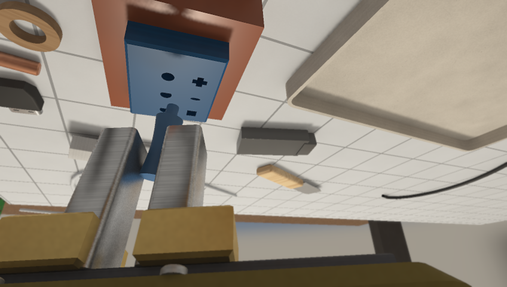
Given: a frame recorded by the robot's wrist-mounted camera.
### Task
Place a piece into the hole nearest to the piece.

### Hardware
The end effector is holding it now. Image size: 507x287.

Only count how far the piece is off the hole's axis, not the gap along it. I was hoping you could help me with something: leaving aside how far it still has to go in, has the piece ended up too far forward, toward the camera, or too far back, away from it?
forward

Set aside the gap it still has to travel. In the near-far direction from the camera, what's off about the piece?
It's too near the camera.

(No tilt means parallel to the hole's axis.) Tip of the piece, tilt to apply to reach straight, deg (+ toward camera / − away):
-5°

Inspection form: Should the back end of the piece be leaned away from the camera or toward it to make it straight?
The back end should be leaned 5° toward the camera.

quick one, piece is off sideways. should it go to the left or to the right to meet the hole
to the left

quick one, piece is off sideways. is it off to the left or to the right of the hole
to the right

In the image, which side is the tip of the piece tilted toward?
Right

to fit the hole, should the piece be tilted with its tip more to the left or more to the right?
left

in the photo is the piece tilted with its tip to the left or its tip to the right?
right
